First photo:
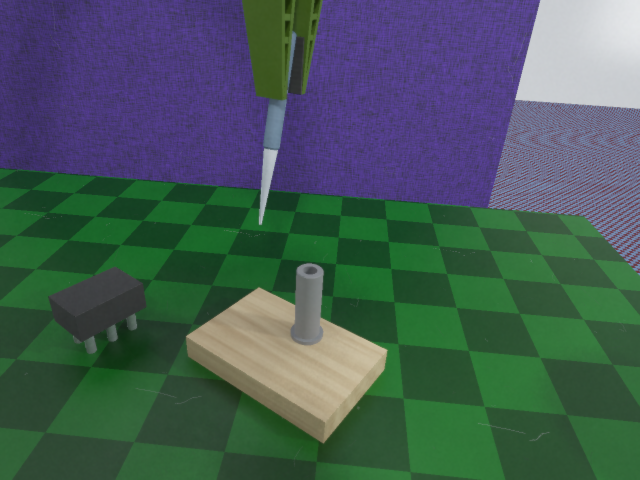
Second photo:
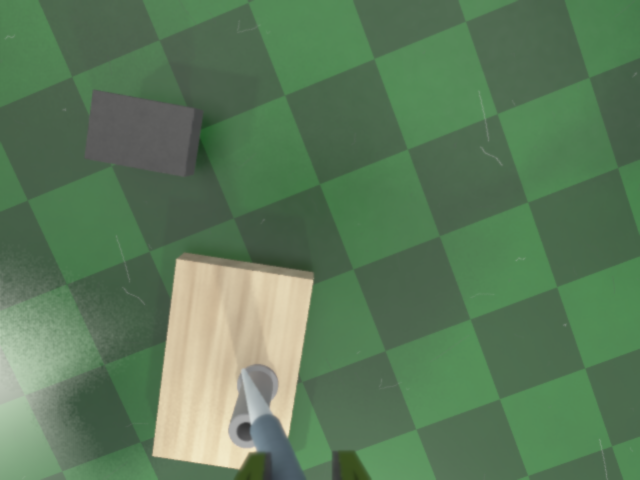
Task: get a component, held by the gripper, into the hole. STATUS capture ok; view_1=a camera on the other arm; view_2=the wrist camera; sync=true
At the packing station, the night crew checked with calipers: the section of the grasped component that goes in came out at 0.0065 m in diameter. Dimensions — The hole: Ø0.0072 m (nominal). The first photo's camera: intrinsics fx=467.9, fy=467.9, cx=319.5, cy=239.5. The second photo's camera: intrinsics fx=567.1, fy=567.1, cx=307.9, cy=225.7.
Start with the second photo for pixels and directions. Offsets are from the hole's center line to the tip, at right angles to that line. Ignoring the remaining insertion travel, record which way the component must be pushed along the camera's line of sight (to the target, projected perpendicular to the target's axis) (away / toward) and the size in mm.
Away, 28.2 mm

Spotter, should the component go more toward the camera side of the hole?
No

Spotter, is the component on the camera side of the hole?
Yes

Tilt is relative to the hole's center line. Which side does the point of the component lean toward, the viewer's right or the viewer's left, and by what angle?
The viewer's left, 15°
